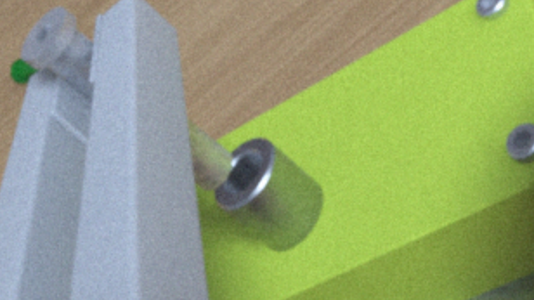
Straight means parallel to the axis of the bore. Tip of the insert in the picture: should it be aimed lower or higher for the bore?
lower
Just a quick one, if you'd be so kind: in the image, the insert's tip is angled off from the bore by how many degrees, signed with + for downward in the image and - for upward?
-1.6°
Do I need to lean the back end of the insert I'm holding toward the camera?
No.
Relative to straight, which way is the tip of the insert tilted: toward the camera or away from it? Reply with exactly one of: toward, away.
away
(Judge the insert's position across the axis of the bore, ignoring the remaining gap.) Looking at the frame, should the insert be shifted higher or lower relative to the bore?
Higher
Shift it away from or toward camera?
Away
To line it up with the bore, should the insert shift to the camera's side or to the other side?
the other side
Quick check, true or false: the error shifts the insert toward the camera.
True
